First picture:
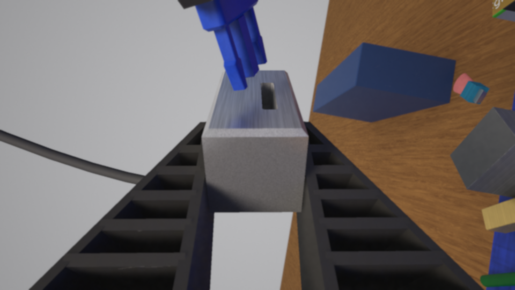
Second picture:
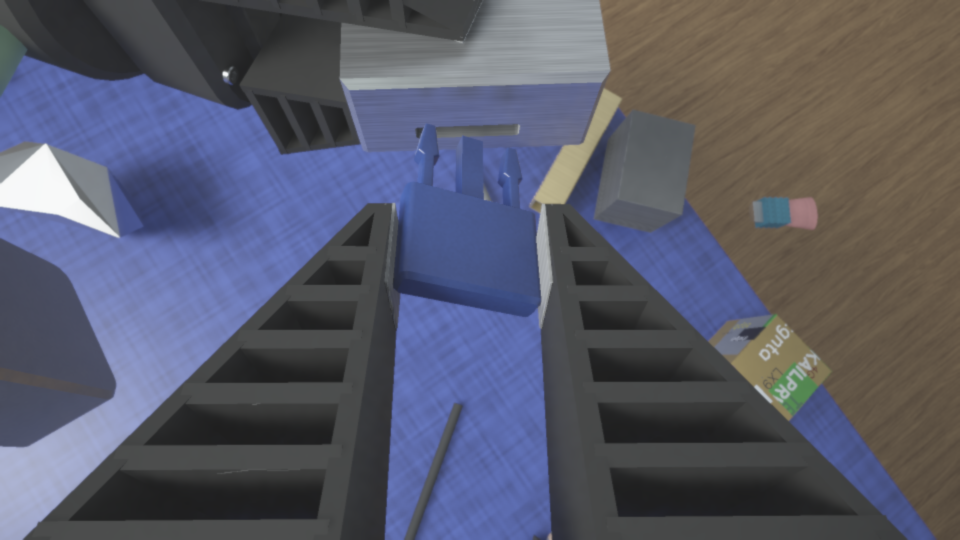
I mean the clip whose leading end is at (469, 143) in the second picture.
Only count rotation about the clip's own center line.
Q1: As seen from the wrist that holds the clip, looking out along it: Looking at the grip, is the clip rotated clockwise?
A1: yes
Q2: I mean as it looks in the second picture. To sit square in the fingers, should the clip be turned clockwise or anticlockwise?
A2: anticlockwise
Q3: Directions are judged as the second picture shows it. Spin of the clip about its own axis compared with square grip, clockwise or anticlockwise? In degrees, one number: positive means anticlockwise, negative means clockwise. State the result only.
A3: -21
